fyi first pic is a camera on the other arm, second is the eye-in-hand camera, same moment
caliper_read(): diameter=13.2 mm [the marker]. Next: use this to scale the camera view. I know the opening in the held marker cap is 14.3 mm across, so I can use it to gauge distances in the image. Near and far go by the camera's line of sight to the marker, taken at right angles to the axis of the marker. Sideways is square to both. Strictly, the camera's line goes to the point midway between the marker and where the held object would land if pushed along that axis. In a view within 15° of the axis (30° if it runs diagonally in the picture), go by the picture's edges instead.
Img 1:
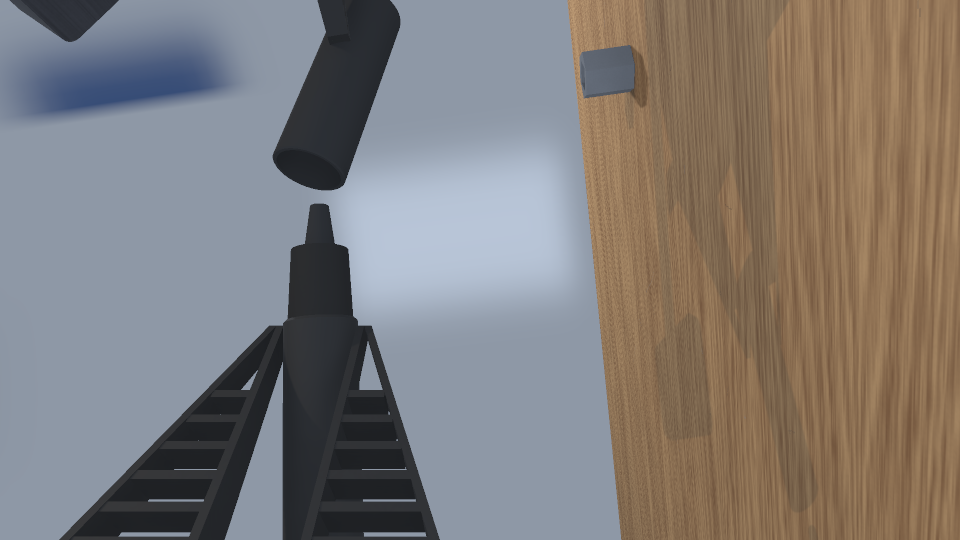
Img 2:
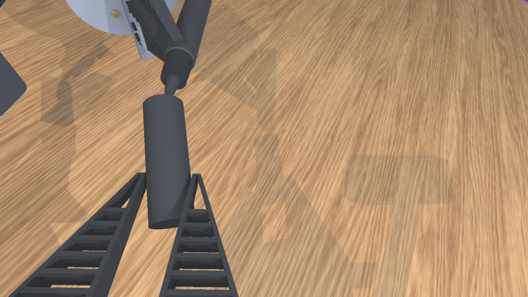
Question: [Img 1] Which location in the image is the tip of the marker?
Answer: (319, 206)
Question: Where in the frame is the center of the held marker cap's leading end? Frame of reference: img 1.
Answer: (309, 170)
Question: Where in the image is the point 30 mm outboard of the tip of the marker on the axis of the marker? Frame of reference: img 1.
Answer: (317, 83)
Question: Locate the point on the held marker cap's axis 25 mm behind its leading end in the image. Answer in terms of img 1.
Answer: (341, 86)
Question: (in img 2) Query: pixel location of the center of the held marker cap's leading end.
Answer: (163, 104)
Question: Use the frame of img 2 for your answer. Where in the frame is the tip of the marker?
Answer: (168, 94)
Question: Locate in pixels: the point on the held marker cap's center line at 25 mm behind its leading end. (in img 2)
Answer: (167, 159)
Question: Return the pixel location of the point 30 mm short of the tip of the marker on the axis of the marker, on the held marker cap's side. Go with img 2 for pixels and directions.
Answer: (151, 147)
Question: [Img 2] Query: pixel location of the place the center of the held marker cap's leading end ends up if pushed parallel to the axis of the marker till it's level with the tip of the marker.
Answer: (167, 90)
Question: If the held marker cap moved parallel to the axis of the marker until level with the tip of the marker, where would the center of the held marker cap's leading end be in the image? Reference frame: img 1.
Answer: (309, 207)
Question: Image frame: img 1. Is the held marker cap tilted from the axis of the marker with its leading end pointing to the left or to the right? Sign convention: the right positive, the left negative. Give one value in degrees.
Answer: -18
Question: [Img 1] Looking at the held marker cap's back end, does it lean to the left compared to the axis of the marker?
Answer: No
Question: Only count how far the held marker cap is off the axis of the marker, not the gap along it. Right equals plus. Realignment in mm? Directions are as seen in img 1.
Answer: 2.1 mm
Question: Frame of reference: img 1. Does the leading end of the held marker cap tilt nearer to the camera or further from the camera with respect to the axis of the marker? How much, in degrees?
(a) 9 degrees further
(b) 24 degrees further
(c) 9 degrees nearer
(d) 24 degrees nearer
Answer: c
